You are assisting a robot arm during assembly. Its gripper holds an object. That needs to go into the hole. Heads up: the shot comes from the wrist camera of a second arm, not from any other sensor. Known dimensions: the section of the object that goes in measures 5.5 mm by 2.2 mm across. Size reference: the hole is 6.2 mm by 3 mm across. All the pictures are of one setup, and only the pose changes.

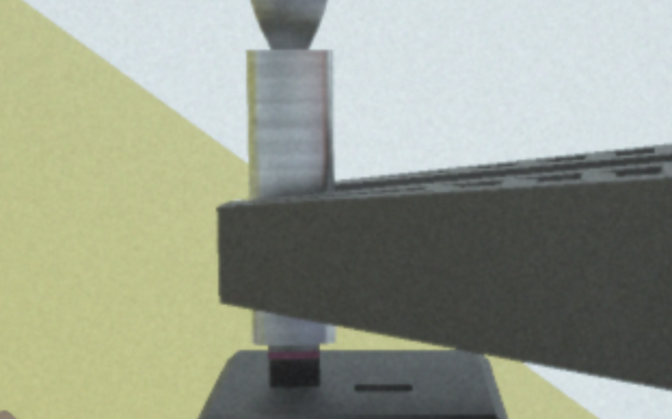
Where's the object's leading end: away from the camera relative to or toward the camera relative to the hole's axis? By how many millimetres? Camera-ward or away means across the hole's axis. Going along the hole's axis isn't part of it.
away, 1.2 mm
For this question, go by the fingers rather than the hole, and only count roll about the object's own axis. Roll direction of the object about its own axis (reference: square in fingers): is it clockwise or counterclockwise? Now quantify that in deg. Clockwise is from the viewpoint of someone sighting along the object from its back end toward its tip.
counterclockwise, 16 deg
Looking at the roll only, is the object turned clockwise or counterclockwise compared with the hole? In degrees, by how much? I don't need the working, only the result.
counterclockwise, 6 deg
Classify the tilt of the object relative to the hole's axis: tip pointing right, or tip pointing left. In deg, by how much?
0 deg
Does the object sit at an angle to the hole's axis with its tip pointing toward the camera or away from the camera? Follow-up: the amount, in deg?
0 deg
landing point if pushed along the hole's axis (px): [294, 386]
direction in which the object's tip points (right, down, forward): [0.01, 0.98, 0.18]

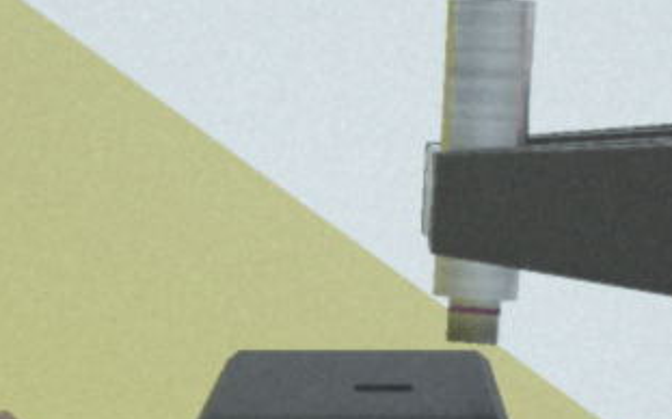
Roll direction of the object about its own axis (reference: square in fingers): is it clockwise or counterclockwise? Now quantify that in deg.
clockwise, 13 deg
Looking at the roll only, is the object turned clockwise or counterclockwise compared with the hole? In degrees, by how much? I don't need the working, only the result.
clockwise, 11 deg
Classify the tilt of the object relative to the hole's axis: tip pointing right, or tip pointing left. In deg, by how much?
left, 3 deg
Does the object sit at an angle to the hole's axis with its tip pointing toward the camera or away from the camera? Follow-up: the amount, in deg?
toward, 2 deg
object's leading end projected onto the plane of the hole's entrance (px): [472, 387]
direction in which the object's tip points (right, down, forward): [-0.04, 0.99, 0.14]

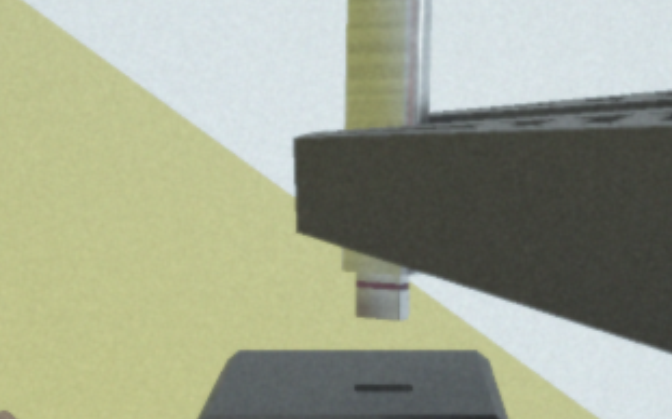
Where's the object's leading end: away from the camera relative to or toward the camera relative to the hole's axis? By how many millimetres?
0.0 mm
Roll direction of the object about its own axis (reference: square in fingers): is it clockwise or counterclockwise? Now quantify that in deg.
0 deg
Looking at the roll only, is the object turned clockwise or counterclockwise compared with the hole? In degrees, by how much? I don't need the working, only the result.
clockwise, 30 deg
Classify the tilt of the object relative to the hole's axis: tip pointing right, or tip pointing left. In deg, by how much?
left, 2 deg
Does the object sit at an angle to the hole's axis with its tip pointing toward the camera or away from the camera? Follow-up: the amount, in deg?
toward, 5 deg
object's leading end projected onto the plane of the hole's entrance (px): [382, 388]
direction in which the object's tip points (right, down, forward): [-0.02, 1.00, 0.08]

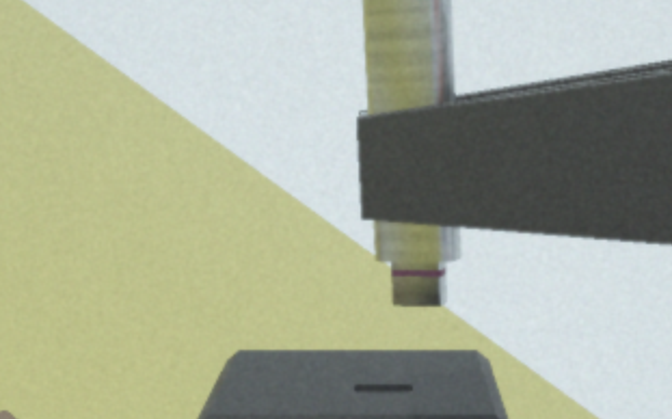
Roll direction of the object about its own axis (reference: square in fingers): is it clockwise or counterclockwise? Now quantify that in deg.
clockwise, 21 deg
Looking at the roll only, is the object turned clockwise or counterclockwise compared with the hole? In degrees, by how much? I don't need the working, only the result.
clockwise, 21 deg
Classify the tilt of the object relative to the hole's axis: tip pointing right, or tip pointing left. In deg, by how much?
right, 3 deg
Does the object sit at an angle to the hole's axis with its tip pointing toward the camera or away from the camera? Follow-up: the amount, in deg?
0 deg
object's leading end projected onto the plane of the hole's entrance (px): [419, 387]
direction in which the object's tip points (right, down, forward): [0.05, 0.98, 0.17]

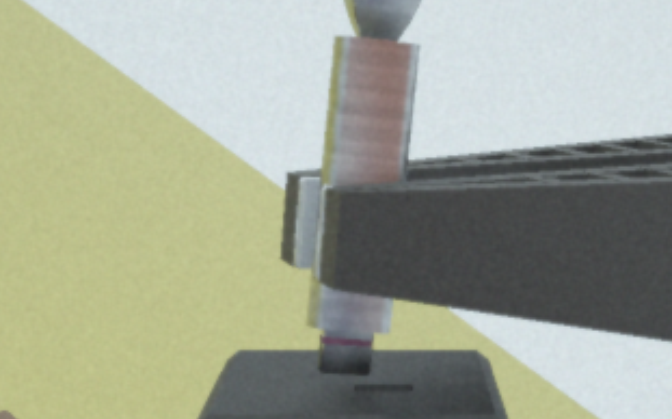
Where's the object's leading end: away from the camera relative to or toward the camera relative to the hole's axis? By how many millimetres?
away, 1.7 mm
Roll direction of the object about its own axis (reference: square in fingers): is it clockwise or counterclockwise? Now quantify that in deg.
clockwise, 11 deg
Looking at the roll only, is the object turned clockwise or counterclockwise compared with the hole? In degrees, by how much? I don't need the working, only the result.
counterclockwise, 12 deg
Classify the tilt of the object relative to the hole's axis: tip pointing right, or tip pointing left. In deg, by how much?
left, 6 deg
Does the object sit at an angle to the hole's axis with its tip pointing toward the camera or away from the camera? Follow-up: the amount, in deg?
toward, 4 deg
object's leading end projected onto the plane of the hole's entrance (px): [343, 384]
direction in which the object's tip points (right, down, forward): [-0.10, 0.99, 0.11]

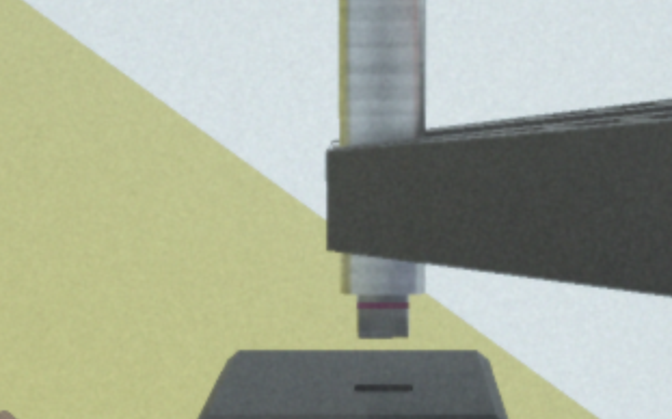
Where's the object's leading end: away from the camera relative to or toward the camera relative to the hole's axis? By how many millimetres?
0.0 mm
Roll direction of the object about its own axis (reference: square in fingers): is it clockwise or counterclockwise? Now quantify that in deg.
0 deg
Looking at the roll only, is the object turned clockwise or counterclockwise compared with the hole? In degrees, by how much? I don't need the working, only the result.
0 deg
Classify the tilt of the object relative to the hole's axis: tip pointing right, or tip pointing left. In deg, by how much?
0 deg
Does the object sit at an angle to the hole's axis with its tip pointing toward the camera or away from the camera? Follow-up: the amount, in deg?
0 deg
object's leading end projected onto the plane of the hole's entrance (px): [383, 388]
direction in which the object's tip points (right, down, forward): [0.01, 0.98, 0.18]

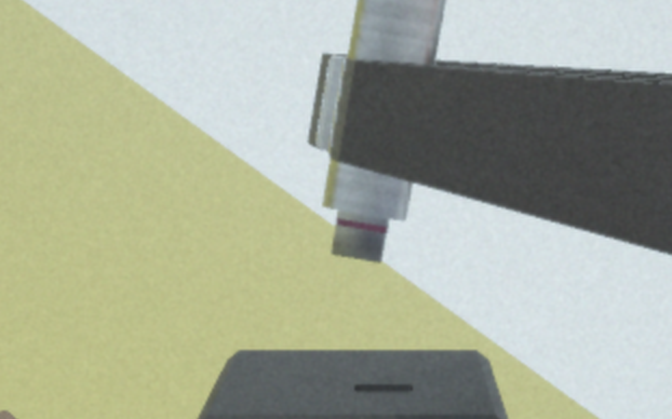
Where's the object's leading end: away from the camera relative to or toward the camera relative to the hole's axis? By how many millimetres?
away, 0.7 mm
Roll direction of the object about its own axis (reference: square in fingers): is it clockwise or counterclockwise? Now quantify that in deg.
clockwise, 13 deg
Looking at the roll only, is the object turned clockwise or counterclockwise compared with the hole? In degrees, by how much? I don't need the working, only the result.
counterclockwise, 1 deg
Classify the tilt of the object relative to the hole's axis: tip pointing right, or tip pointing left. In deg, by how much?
left, 10 deg
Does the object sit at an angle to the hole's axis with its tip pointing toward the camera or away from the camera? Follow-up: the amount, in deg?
0 deg
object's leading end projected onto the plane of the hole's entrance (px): [357, 386]
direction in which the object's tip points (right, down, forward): [-0.17, 0.97, 0.18]
